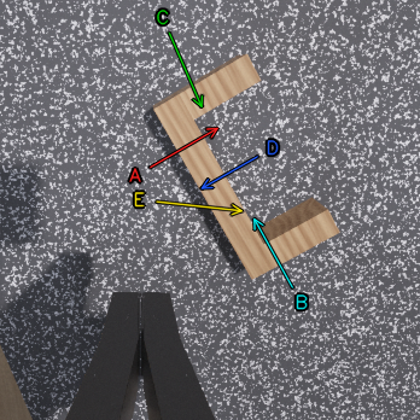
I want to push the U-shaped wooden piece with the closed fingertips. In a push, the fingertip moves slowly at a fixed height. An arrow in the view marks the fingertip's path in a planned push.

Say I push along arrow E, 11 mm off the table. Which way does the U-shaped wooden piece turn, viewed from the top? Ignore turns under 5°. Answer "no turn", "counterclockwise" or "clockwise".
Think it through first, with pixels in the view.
The push goes from (156, 201) to (241, 210).
In the view, it goes mostly right.
The center of mass is at (231, 175).
The push's line passes below the center of mass.
Pushing right, below the center of mass, turns it counterclockwise.
Answer: counterclockwise
